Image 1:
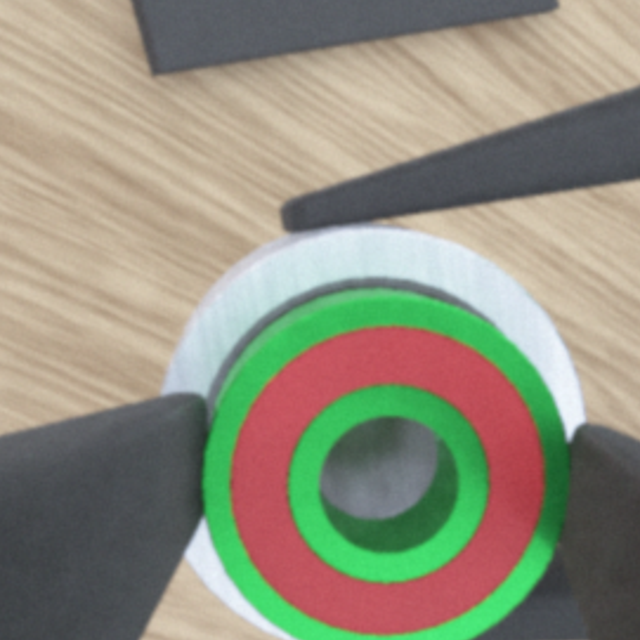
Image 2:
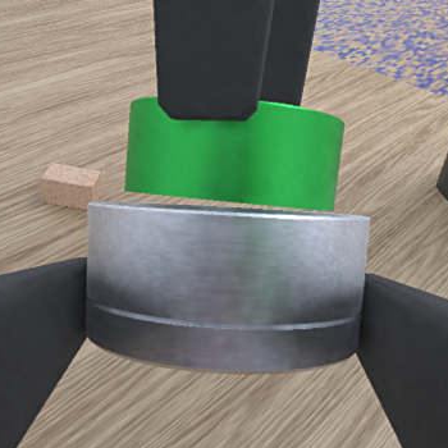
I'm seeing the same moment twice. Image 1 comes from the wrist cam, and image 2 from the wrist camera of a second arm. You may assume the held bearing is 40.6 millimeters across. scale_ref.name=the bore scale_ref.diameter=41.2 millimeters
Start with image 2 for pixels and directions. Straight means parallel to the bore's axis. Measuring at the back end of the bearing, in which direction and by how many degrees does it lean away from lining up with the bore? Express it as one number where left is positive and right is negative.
-2°
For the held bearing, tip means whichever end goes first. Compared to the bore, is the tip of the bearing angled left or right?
Left.
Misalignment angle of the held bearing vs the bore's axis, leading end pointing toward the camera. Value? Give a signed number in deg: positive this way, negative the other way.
0
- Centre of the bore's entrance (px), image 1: (374, 454)
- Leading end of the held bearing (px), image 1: (374, 457)
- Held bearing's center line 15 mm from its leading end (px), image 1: (388, 483)
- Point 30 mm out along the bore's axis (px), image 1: (405, 522)
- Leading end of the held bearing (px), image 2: (228, 201)
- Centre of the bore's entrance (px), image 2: (228, 209)
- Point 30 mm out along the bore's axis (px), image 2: (237, 47)
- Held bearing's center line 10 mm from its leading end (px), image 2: (233, 148)
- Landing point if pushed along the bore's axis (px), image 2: (228, 209)
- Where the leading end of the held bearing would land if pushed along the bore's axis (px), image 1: (373, 454)
